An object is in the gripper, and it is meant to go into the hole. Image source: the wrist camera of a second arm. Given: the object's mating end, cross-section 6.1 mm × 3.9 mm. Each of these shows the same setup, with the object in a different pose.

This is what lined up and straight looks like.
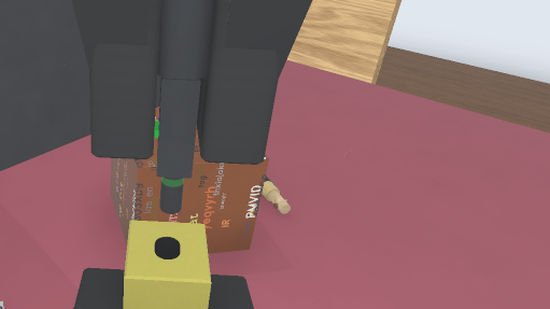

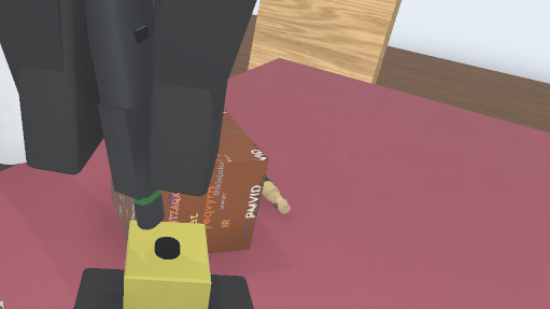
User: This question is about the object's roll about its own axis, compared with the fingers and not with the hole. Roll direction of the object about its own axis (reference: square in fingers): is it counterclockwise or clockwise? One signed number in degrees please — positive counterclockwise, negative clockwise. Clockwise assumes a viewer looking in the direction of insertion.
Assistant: -25

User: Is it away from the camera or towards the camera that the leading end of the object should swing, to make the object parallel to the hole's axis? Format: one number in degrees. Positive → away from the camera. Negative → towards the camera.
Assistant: -2

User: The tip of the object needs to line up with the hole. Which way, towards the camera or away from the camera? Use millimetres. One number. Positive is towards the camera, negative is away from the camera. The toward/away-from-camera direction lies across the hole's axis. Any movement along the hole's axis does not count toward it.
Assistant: 1

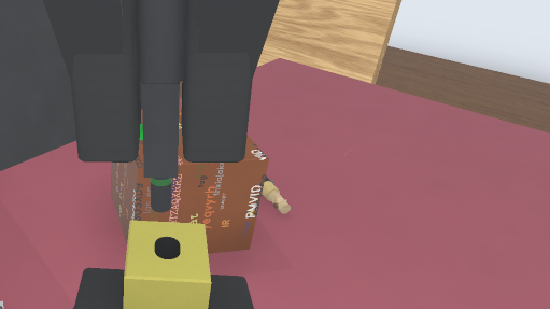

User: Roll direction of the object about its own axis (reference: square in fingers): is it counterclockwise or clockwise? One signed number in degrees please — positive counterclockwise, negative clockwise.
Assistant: 0

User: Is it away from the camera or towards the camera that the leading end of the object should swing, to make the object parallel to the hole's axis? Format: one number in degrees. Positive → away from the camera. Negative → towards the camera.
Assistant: -1

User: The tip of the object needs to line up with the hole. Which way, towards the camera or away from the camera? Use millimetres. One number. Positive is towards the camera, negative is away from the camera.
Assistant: 2

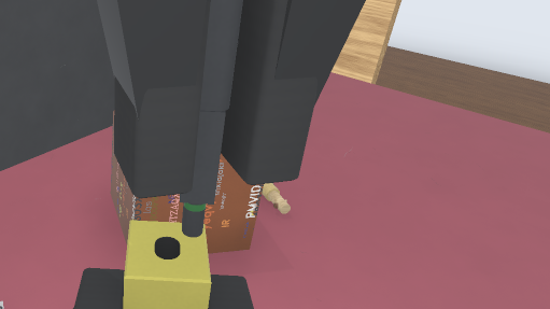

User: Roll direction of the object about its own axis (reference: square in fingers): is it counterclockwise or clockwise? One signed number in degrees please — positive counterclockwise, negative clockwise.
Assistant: -19

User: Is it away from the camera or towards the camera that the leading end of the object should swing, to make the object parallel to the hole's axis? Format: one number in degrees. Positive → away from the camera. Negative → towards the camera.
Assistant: 0
